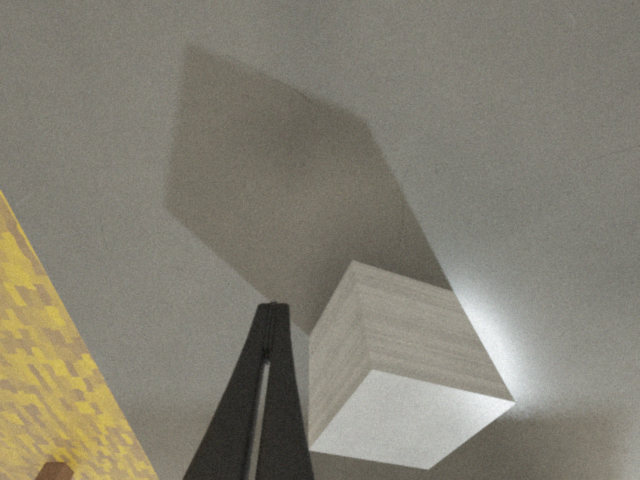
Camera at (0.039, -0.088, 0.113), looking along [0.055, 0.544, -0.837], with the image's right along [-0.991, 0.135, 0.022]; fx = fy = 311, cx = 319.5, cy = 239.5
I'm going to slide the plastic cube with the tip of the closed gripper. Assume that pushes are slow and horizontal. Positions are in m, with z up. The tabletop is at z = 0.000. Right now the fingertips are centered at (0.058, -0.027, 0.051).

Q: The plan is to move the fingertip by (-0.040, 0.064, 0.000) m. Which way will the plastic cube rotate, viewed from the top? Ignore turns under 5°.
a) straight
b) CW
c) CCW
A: b
